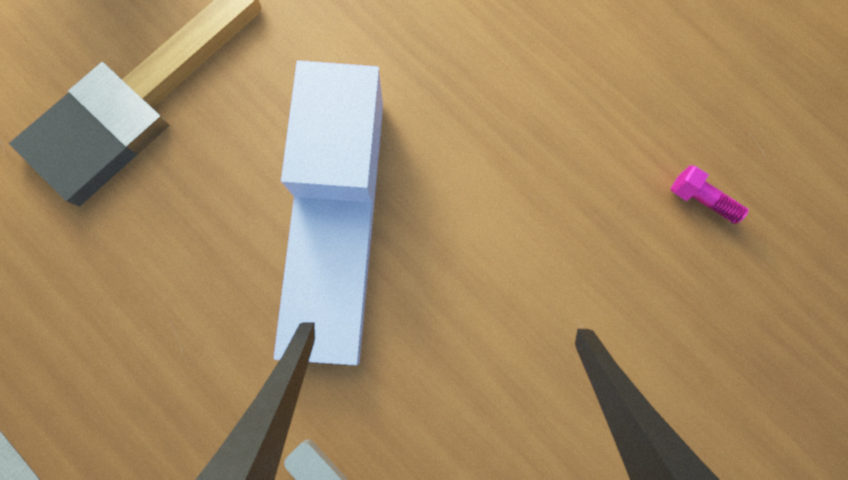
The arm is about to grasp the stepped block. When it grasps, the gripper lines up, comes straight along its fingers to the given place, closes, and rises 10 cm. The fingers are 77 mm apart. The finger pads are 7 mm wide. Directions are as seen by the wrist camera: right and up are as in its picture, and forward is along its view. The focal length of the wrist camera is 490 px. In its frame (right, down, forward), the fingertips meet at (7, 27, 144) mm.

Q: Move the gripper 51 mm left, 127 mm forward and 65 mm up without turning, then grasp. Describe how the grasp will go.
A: It's held firmly, and lifts cleanly.
